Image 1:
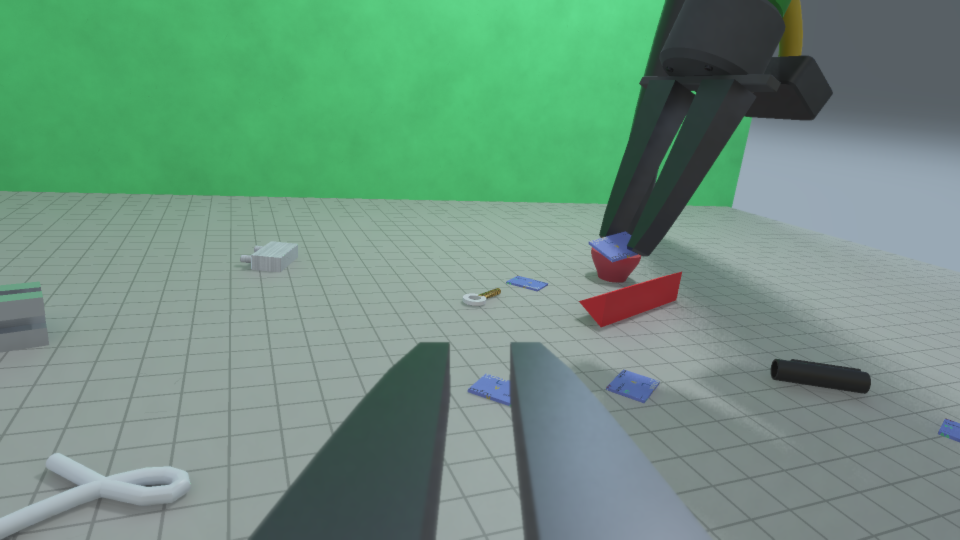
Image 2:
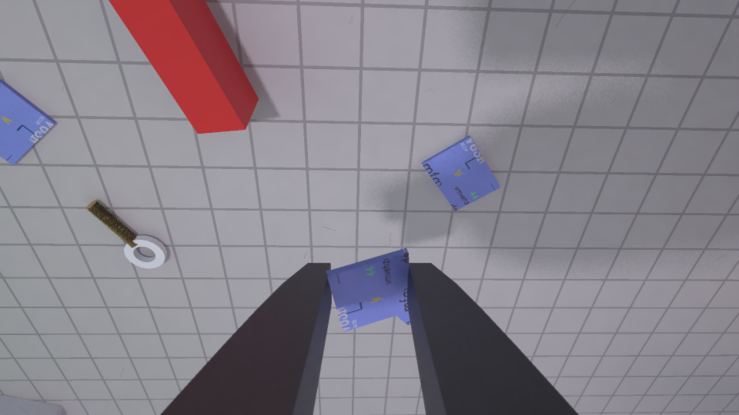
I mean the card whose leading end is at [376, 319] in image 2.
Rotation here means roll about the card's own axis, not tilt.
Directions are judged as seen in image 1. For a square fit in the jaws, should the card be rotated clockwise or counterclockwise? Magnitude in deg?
Counterclockwise, 16°
